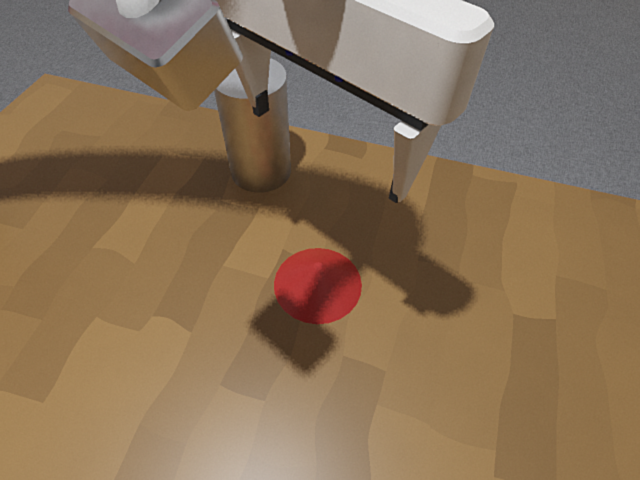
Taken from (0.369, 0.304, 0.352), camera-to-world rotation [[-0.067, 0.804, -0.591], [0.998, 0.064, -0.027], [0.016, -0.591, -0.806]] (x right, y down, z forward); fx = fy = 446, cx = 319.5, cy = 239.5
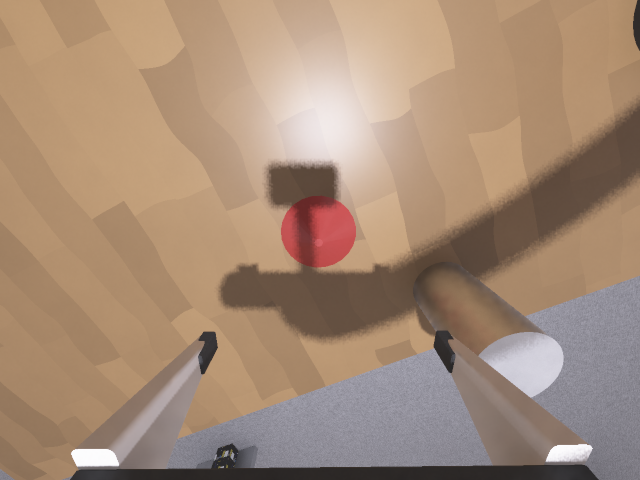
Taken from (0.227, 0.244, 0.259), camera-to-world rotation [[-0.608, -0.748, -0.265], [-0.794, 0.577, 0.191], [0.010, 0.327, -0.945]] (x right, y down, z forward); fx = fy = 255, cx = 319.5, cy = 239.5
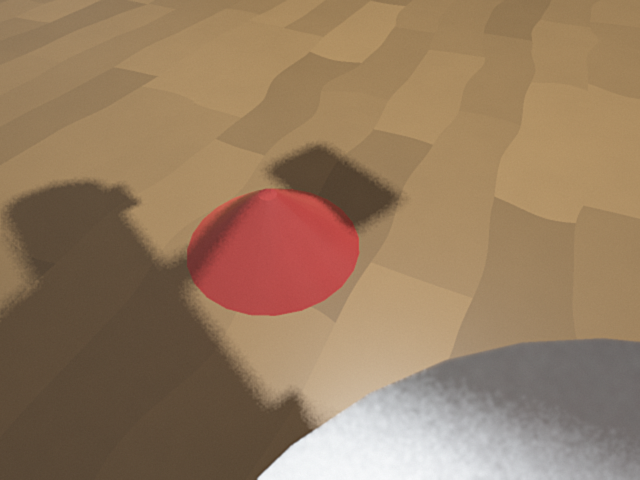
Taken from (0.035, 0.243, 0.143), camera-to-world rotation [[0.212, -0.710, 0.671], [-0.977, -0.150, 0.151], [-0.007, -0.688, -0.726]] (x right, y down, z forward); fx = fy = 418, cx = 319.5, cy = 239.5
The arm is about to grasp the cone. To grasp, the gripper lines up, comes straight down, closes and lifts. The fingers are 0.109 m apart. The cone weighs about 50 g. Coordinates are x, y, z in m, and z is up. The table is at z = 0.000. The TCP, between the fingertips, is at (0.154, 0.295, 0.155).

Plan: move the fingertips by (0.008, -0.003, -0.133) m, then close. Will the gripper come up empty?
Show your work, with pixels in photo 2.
Open fingertips: (263, 239) and (374, 239)
Their height above the table: 0.022 m
Way in: clear.
The fingers overlap it by 0.008 m from their tips.
They meet a corner or a slope.
That's too steep for friction to hold.
Answer: Yes.

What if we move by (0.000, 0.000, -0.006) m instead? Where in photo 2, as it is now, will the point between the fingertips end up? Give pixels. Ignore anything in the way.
(325, 331)

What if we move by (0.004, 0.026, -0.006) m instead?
(282, 349)

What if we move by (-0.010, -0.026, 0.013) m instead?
(387, 344)

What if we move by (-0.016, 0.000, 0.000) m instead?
(345, 359)

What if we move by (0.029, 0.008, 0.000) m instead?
(276, 308)

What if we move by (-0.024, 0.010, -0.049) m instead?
(333, 319)

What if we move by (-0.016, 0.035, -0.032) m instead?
(296, 348)

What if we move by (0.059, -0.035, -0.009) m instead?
(309, 200)
